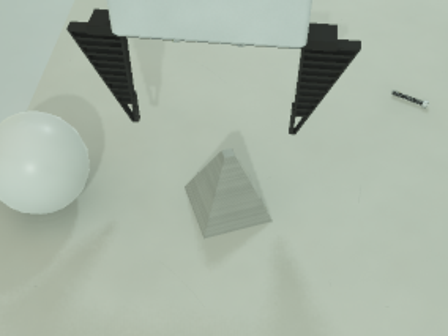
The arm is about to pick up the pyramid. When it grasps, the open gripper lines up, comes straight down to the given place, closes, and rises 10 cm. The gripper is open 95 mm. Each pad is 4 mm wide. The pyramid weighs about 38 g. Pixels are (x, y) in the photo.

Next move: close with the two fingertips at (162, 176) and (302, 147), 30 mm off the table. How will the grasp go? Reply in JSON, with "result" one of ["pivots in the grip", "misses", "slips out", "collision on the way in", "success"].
{"result": "success"}
